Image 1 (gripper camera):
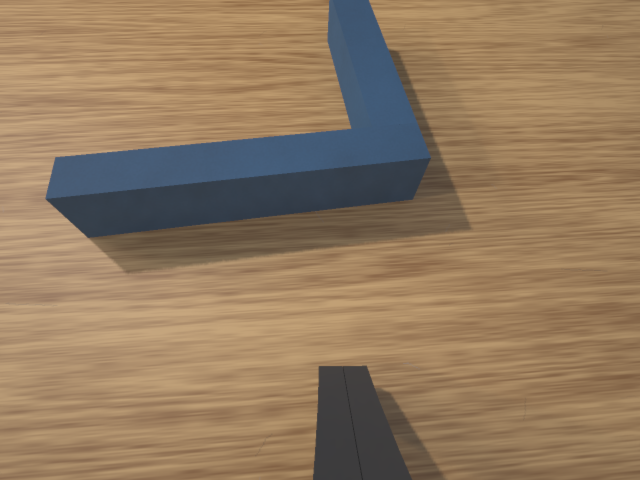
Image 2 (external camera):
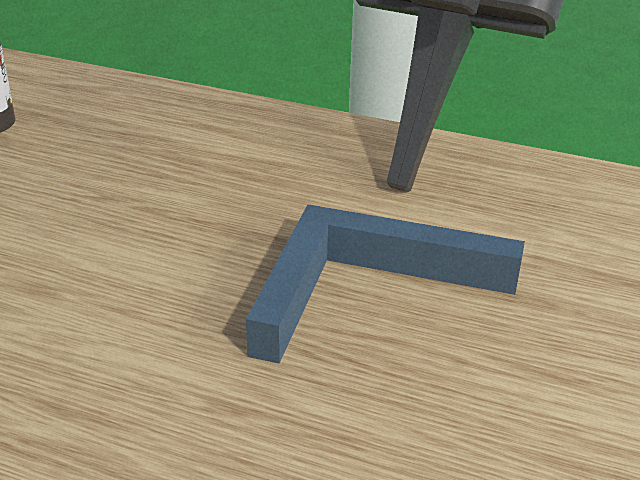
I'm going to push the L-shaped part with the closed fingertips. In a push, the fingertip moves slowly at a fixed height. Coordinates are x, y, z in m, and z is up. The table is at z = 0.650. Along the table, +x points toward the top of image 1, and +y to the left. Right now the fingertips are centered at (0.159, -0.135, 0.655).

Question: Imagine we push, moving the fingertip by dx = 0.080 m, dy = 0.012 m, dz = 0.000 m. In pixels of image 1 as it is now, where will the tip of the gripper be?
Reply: (307, 170)

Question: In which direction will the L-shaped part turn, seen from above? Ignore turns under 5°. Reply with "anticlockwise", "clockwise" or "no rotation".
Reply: no rotation
